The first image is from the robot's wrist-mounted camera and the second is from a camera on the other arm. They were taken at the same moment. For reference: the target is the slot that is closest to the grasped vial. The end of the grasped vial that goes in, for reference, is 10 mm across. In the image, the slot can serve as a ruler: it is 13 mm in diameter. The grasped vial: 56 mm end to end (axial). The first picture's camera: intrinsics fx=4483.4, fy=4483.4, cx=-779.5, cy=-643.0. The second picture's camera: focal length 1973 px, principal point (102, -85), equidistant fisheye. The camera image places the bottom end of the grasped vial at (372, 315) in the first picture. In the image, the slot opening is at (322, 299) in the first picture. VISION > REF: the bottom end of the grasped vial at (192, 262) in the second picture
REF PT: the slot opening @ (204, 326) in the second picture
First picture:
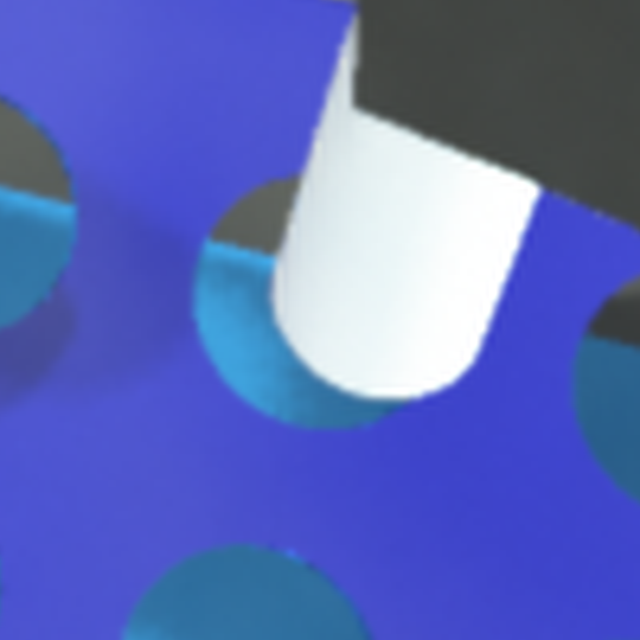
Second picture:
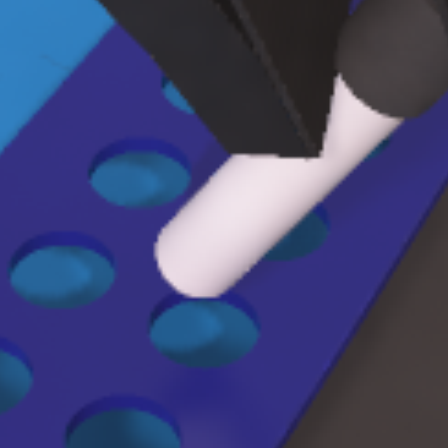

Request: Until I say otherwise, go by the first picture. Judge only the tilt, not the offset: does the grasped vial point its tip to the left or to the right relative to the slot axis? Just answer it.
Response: Left
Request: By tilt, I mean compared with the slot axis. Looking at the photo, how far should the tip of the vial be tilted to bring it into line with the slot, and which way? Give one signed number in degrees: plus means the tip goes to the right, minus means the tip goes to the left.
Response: 5°
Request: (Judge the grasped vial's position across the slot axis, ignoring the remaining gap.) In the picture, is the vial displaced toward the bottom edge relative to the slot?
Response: Yes
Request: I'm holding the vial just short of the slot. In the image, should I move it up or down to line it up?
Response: up
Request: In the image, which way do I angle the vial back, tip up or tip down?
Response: Tip up
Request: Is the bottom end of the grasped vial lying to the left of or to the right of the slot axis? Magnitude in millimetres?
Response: 1 mm right
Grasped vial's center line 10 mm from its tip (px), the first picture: (411, 202)
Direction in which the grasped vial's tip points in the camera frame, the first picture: [0.00, 0.69, 0.73]
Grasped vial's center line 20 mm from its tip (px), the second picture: (278, 175)
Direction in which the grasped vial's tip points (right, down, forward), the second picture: [-0.42, 0.59, 0.69]
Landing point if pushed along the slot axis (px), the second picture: (191, 328)
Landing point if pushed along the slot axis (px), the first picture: (340, 325)
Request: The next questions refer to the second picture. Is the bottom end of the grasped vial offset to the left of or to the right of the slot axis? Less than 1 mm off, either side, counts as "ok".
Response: Left
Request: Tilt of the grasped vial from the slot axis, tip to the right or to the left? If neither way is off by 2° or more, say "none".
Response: Left
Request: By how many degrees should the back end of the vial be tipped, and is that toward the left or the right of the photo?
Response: 27°, toward the left.
